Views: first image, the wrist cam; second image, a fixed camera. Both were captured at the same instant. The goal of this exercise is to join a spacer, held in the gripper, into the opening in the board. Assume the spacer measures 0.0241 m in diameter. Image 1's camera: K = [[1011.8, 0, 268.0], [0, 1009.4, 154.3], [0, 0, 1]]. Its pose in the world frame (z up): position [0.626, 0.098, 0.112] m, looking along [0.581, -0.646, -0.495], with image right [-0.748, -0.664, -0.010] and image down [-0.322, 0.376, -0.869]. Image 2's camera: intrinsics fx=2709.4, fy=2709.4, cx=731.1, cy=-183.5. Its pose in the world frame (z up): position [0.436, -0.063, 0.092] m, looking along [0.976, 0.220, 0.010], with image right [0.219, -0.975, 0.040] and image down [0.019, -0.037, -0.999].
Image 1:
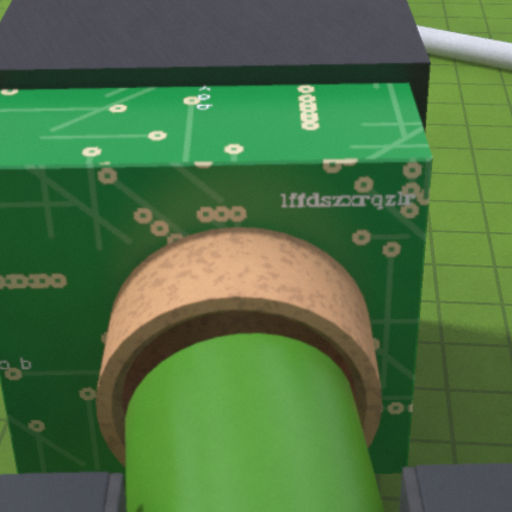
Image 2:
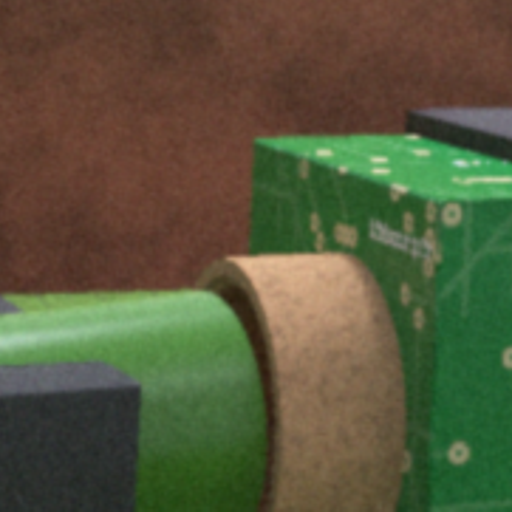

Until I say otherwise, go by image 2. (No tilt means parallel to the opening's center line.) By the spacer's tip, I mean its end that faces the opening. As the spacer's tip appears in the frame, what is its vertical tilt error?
Tip tilted up

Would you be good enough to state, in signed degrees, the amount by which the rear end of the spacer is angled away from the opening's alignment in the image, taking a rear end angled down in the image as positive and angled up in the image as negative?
+4°

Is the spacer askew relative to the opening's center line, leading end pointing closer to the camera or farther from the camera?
farther

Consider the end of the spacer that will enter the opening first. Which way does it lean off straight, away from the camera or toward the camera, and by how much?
Away from the camera, 5°

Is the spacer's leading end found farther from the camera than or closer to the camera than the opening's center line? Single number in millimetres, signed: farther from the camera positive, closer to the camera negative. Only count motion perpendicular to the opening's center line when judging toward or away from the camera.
-0.2

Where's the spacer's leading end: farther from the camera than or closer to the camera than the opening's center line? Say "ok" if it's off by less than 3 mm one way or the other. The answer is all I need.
ok
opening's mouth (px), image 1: [239, 410]
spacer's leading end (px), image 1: [240, 419]
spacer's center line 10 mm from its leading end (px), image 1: [251, 497]
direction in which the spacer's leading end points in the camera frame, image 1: [-0.13, -0.53, 0.84]
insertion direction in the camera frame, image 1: [-0.02, -0.50, 0.87]
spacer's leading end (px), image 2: [210, 417]
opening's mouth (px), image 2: [225, 417]
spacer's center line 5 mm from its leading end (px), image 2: [162, 424]
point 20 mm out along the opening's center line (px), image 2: [19, 432]
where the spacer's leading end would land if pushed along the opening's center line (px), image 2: [225, 416]
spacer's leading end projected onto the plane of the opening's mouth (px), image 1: [241, 409]

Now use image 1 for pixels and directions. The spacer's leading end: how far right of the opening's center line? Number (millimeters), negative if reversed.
0.2
